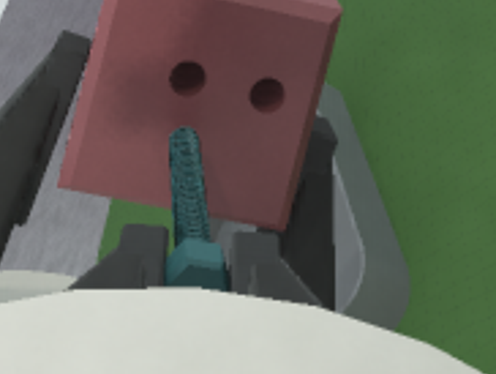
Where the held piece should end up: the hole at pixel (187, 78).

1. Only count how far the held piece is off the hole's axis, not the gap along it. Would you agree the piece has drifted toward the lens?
No
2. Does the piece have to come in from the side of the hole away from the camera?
Yes
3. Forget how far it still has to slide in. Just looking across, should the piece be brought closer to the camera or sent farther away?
closer
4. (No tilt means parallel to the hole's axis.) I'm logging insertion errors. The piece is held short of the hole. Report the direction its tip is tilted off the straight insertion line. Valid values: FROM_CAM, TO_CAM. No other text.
TO_CAM
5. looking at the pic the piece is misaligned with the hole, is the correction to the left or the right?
to the right
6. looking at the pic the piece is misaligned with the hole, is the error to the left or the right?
to the left
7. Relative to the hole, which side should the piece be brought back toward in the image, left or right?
Right
